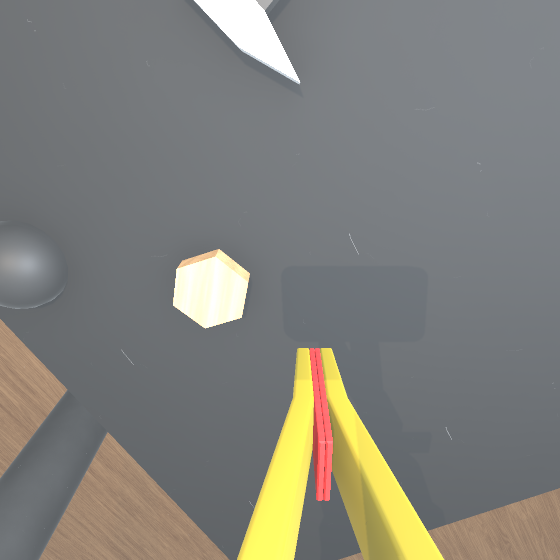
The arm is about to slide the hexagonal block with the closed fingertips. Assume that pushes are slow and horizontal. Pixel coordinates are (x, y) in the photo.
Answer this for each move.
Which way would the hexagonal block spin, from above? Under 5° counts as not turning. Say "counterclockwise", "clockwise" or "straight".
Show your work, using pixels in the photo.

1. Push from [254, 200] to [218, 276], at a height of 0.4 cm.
Center of mass: [211, 289]
The line of the push goes through the center of mass.
That leaves almost no lever to turn it.
Answer: straight
